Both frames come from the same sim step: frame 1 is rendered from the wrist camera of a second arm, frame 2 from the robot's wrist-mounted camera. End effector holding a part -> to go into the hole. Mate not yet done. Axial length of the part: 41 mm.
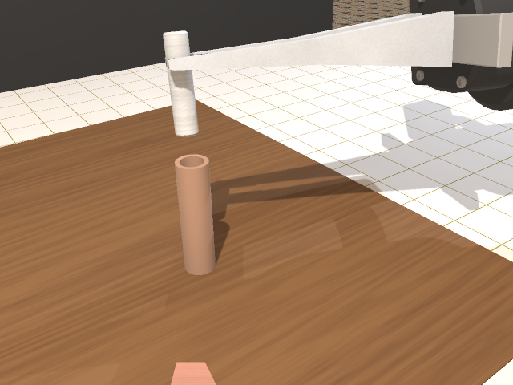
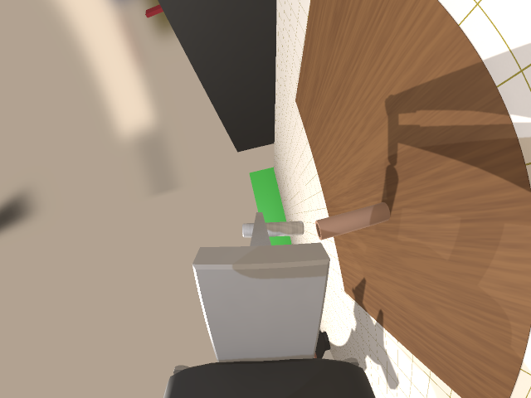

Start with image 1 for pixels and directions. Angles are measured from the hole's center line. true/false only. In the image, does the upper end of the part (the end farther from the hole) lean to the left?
true
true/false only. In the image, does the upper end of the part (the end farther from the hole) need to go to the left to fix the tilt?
false
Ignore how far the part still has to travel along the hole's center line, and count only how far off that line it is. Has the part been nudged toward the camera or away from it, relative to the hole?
Away from it
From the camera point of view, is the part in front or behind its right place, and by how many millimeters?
Behind, 4.4 mm
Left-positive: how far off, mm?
0.9 mm
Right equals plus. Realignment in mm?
0.9 mm
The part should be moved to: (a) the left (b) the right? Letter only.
b
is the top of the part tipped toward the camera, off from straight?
no
